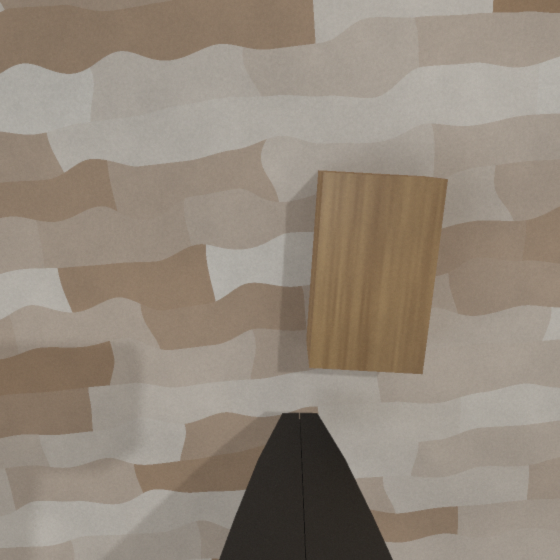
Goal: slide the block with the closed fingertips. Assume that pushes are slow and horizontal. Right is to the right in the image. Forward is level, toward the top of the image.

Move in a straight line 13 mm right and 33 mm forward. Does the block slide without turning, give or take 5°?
Yes.
